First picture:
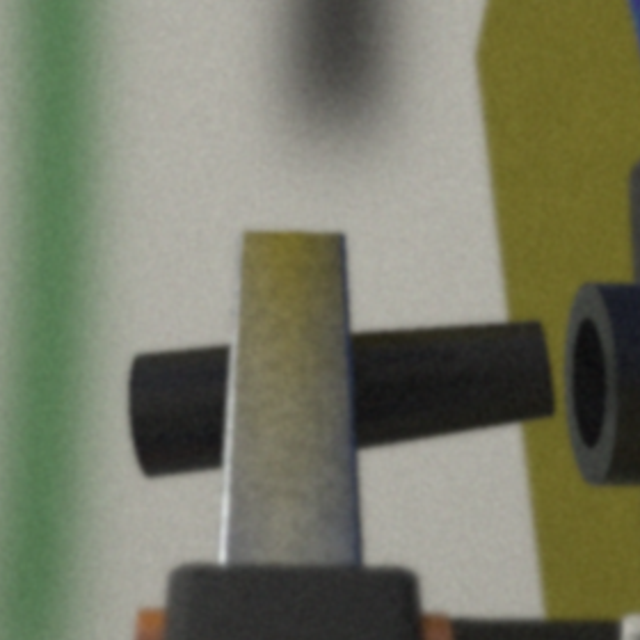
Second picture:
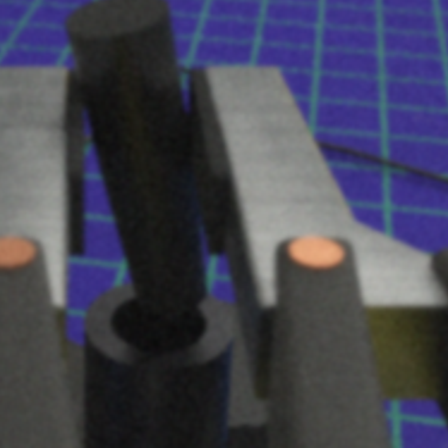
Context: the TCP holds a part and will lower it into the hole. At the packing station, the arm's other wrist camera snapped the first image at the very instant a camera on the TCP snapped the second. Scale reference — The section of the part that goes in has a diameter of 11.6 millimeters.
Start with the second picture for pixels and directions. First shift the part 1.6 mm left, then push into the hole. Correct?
Not yet. Swing the part's tail end 11.0 degrees right, pivoting on its tip. Then make that move, and guide it straight in.
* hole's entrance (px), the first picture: (588, 382)
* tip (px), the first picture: (547, 367)
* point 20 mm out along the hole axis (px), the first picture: (382, 378)
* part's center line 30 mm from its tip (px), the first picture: (241, 403)
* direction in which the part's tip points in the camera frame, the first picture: [0.99, -0.14, -0.10]
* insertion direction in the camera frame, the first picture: [1.00, 0.02, 0.01]
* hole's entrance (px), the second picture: (158, 322)
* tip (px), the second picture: (172, 293)
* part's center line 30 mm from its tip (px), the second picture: (131, 88)
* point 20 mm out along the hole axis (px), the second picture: (163, 188)
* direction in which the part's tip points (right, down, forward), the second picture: [0.19, 0.90, 0.39]
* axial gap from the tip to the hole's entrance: 4.2 mm
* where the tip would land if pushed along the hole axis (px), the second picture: (171, 320)
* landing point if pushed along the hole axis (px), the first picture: (590, 368)

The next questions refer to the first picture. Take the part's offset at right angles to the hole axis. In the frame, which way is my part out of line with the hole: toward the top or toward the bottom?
top
